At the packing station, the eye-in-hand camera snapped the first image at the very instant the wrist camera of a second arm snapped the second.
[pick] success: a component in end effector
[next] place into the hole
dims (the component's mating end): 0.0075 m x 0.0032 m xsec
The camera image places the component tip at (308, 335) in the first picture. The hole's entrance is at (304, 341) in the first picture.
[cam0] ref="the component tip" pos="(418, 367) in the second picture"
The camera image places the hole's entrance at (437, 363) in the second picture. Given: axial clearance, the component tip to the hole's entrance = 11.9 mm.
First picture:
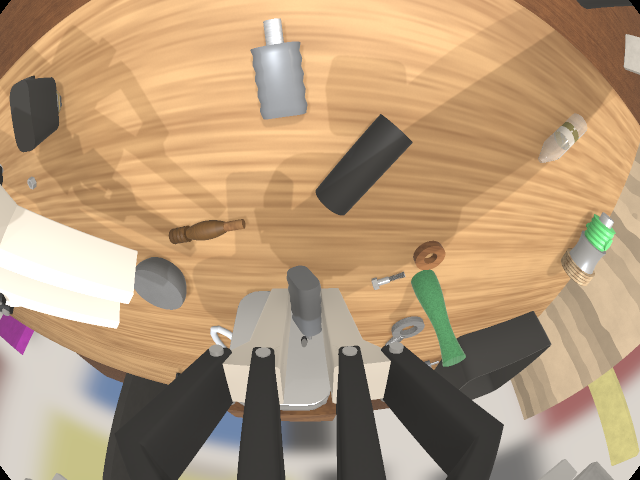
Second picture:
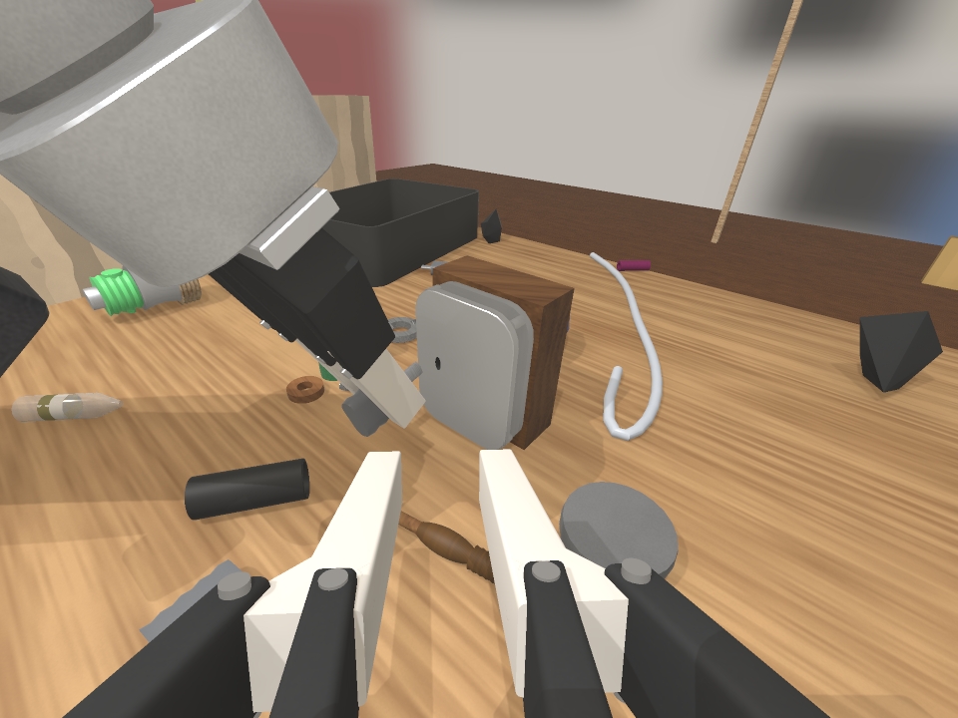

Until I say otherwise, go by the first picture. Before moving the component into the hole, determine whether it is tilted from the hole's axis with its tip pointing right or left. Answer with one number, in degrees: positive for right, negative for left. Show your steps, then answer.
Tip at (308, 335)
30 mm back along its center line: (304, 299)
If it were straight, that would be at (308, 306)
The difference has a component of 3.3 px left
At about 2.0 px/mm, that's 3.3 / 2.0 = 1.6 mm
Its rear end leans asin(1.6 / 30) = 3° that way, so its tip points right
Final answer: 3

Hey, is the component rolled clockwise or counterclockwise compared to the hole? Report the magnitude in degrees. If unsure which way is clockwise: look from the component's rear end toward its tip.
28 degrees counterclockwise

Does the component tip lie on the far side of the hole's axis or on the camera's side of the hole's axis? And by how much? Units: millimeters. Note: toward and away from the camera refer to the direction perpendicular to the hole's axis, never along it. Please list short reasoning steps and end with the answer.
The first picture: tip at (308, 335), hole at (304, 341)
The second picture: tip at (418, 367), hole at (437, 363)
Let g be the gap along the axis, d the offset away from the first picture's camera, and s the offset to the right in the first picture
s ≈ 2.5 mm
In the first picture it looks 3.4 mm out along the axis: 0.46 g + 0.89 d - 0.02 s = 3.4
In the second picture it looks 9.7 mm out along the axis: 0.8 g + 0.4 d + 0.44 s = 9.7
Solving: g = 11.9 mm, d = -2.3 mm
Final answer: 2.3 mm to the camera's side

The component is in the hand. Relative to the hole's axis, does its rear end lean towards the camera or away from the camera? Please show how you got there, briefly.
If it were straight, the component would be seen about 29° from end-on
It's seen about 38° from end-on
Its rear end leans 38 - 29 = 9° away from the camera, so its tip points towards the camera
Final answer: away

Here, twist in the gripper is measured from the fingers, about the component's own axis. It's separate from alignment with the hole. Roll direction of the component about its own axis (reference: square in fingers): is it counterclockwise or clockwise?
counterclockwise
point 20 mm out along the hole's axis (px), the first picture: (303, 325)
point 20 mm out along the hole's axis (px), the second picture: (411, 379)
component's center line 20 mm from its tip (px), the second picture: (392, 389)
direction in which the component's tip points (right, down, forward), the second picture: [0.60, -0.55, 0.58]
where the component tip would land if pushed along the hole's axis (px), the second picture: (434, 358)
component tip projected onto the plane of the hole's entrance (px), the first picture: (308, 344)
